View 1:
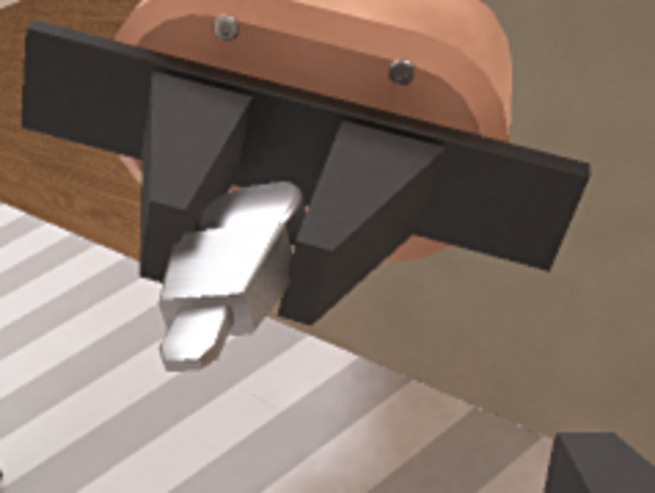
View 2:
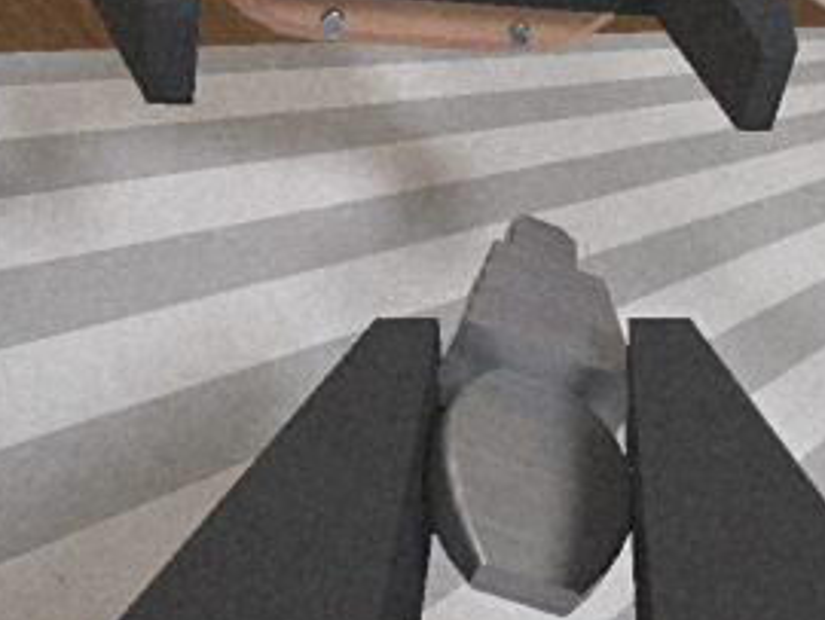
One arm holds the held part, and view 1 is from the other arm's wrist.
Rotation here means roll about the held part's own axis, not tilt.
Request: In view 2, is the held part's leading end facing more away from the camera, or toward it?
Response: Away
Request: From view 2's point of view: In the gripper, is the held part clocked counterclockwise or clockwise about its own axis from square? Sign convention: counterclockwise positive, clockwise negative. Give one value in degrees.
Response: -25
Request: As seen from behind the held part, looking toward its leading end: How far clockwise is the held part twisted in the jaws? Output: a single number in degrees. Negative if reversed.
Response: 25
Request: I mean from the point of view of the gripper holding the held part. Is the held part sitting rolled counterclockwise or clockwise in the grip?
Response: Clockwise
